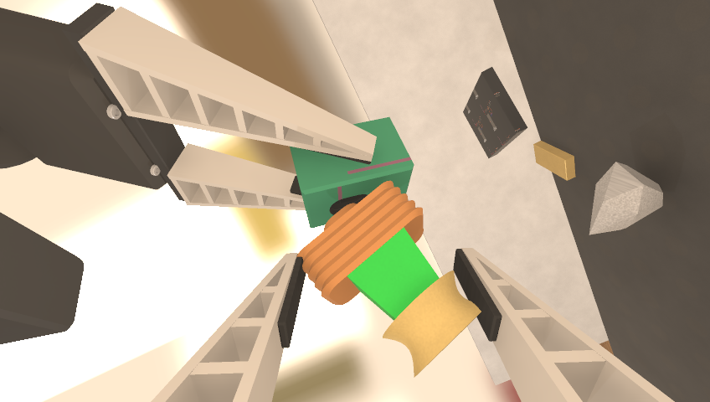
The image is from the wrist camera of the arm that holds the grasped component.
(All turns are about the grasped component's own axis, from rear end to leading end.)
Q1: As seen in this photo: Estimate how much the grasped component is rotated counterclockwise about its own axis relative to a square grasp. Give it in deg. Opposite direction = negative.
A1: +14
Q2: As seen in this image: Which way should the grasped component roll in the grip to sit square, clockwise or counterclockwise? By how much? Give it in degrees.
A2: 14 degrees clockwise
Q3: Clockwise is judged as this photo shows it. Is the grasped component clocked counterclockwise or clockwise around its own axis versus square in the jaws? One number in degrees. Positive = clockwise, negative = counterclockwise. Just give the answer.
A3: -14
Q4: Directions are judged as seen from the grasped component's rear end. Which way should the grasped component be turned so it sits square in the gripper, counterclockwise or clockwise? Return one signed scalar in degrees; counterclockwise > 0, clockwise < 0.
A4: -14
